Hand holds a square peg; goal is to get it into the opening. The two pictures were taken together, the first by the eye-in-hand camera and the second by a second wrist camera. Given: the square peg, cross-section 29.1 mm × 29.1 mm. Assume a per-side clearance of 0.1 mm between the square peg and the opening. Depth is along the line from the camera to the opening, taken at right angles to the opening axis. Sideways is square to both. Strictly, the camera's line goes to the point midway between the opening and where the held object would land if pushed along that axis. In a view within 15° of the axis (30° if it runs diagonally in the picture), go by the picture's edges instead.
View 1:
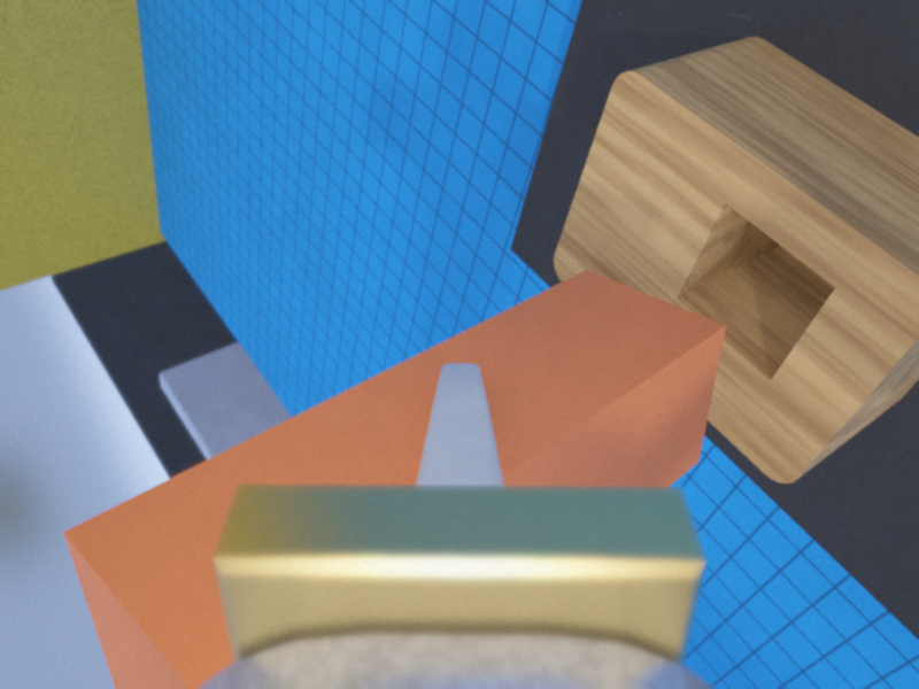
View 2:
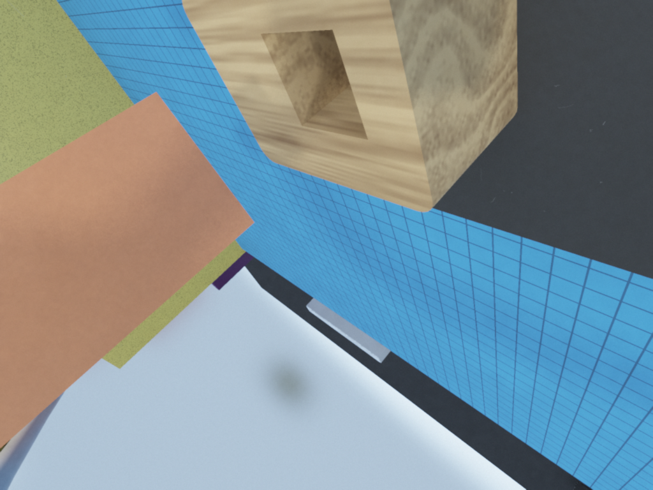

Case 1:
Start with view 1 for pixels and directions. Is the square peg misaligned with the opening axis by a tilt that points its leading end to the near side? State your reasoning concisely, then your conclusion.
If it were straight, the square peg would be seen about 49° from end-on
It's seen about 43° from end-on
Its tail end leans 49 - 43 = 6° to the near side, so its leading end points to the far side
Answer: No
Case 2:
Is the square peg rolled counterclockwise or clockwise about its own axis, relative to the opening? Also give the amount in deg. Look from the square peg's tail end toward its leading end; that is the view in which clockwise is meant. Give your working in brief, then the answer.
Across its leading end, its midline runs from [580, 336] to [711, 397]
Matched to the opening, that would run from [585, 317] to [703, 416]
So it's rolled about 18° counterclockwise
Answer: Counterclockwise, 18 degrees
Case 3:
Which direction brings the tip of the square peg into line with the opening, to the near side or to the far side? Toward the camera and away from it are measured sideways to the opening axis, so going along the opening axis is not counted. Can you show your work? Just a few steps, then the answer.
View 1: leading end at [642, 365], opening at [748, 293]
View 2: leading end at [186, 171], opening at [314, 86]
Let g be the gap along the axis, d the offset away from view 1's camera, and s the offset downward in view 1
s ≈ 2.3 mm
In view 1 it looks 22.5 mm out along the axis: 0.65 g + 0.76 d - 0.01 s = 22.5
In view 2 it looks -3.1 mm across the axis (down is positive): 0.65 d + 0.76 s = -3.1
Solving: g = 43.4 mm, d = -7.5 mm
Answer: Far side
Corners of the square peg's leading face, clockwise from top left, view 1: [586, 269], [726, 325], [698, 461], [574, 396]
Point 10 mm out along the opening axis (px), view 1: [720, 309]
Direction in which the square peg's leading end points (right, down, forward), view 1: [0.71, -0.36, 0.60]
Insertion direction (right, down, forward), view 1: [0.78, -0.36, 0.51]
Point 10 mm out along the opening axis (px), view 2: [289, 107]
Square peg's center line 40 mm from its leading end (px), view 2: [8, 301]
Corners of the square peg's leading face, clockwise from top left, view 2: [156, 91], [254, 222], [206, 222], [127, 126]
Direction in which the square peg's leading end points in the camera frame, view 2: [0.63, -0.65, 0.42]
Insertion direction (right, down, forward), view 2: [0.66, -0.68, 0.32]
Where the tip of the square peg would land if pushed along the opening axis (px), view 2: [318, 66]
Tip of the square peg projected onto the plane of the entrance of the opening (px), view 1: [778, 289]
